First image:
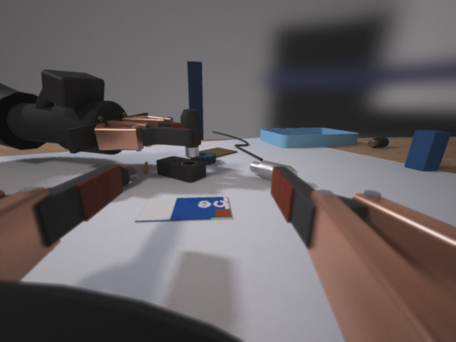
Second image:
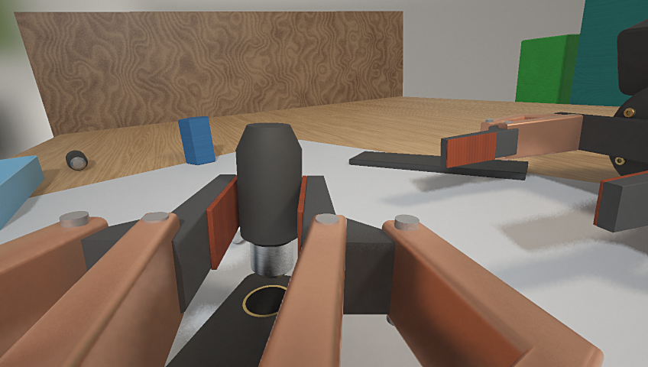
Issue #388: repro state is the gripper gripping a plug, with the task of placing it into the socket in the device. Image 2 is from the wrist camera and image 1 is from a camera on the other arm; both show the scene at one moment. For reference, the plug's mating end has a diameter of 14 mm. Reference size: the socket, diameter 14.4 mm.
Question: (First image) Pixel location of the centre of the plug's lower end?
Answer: (192, 156)
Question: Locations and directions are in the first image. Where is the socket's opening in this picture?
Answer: (189, 163)
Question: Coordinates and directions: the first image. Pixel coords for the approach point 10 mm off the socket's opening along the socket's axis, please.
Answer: (188, 154)
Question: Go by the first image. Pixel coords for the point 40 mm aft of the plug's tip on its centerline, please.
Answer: (190, 117)
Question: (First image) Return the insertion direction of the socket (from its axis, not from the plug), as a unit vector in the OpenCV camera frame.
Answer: [-0.01, 0.95, 0.31]
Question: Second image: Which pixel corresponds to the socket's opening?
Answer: (267, 300)
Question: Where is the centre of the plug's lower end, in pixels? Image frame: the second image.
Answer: (272, 270)
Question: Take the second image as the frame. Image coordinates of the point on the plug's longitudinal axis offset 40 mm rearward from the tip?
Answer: (269, 150)
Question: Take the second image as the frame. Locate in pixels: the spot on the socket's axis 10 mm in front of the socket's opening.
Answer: (264, 273)
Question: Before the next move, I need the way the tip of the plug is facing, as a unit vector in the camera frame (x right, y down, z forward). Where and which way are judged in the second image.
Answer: [-0.02, 0.96, 0.29]
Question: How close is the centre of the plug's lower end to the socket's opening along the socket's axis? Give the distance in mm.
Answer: 8 mm
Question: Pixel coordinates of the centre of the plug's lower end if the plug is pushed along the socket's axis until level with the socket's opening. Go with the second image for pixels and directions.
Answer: (275, 290)
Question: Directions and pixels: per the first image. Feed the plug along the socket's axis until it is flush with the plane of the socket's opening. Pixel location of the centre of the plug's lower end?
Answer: (192, 164)
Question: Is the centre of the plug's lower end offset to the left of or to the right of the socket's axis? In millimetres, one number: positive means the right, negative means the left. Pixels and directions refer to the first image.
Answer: 4
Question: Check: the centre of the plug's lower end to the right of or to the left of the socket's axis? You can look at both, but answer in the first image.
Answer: Right
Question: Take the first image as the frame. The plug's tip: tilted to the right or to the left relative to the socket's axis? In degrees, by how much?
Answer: Right, 1°
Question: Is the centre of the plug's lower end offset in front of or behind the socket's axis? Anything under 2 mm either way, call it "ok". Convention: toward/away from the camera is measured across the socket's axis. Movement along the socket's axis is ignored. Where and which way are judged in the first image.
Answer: In front
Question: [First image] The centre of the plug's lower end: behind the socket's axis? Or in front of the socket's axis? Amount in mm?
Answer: In front, 4 mm
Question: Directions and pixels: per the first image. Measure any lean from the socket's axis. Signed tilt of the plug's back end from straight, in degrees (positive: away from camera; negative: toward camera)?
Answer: -5°
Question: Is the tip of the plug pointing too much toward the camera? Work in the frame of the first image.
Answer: No
